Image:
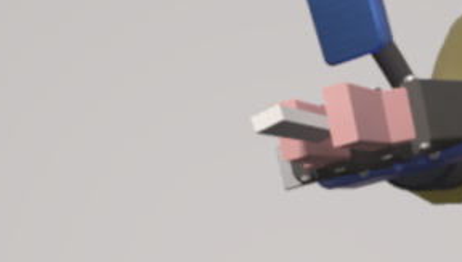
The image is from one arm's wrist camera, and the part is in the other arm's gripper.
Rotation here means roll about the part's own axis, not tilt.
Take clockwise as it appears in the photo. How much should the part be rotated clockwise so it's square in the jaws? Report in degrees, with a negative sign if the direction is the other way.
8

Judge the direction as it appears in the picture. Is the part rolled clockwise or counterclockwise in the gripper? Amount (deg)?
8° counterclockwise
